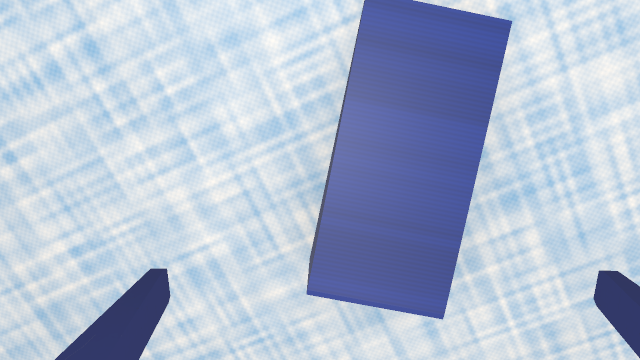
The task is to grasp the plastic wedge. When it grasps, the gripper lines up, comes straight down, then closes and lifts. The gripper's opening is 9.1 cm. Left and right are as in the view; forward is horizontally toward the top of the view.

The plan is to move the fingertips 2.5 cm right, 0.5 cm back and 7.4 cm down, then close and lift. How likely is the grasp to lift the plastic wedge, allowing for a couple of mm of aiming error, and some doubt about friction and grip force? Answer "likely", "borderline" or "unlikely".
unlikely

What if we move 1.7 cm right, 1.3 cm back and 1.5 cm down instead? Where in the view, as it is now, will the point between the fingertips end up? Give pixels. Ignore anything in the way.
[442, 298]

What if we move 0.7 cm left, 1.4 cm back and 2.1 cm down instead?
[343, 289]

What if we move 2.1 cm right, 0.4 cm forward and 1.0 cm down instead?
[470, 246]

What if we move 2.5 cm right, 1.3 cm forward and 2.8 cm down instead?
[471, 182]
